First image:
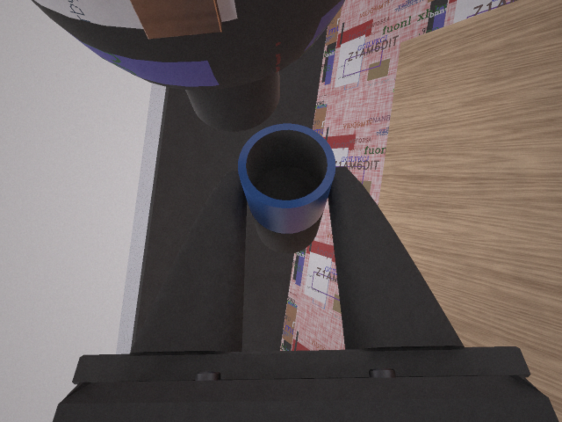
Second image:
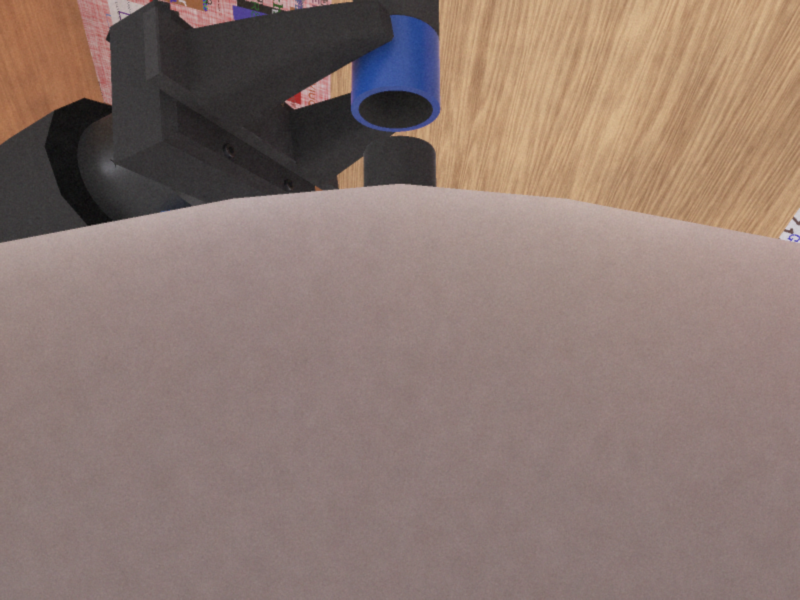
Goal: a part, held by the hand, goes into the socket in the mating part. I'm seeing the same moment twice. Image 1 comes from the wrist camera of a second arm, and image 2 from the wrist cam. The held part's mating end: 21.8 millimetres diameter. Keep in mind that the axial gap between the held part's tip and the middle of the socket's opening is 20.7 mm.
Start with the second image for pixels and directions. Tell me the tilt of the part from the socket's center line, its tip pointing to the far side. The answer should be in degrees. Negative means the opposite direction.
0
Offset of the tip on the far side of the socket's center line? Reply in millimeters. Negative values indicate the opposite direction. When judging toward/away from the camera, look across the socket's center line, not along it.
-13.7
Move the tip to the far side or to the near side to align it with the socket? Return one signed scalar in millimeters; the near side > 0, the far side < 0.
-13.7
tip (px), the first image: (236, 97)
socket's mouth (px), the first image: (286, 163)
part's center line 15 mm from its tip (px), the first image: (224, 43)
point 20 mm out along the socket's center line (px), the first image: (285, 119)
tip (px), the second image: (399, 151)
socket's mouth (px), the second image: (395, 110)
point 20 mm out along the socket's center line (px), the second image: (395, 167)
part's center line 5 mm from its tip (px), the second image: (399, 167)
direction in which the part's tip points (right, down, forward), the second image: [0.00, -0.99, 0.15]
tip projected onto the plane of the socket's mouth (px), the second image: (399, 87)
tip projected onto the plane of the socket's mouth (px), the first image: (247, 146)
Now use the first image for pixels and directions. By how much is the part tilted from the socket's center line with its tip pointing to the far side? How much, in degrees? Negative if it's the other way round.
0
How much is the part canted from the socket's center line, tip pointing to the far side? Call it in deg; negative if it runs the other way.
0
